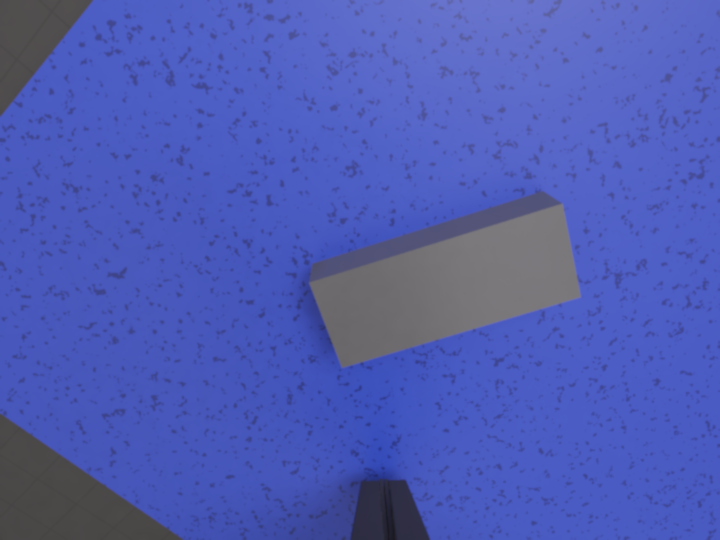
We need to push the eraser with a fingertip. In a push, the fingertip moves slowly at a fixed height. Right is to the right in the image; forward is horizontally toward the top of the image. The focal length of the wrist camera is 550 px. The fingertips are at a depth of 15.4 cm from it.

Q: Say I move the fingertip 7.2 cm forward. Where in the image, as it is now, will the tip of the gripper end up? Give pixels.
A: (388, 257)

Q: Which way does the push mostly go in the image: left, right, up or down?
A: up

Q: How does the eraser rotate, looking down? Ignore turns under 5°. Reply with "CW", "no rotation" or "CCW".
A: CW
